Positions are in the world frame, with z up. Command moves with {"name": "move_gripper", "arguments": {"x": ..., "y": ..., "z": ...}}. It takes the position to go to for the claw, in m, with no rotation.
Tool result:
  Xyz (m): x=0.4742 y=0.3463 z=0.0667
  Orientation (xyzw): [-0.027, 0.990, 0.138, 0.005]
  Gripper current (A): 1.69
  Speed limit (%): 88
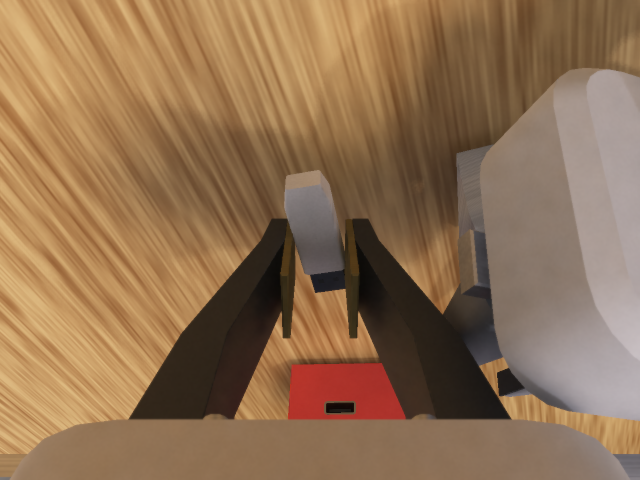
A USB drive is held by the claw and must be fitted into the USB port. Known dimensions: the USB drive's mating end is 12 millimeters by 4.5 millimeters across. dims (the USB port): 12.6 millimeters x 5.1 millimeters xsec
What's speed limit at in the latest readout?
88%
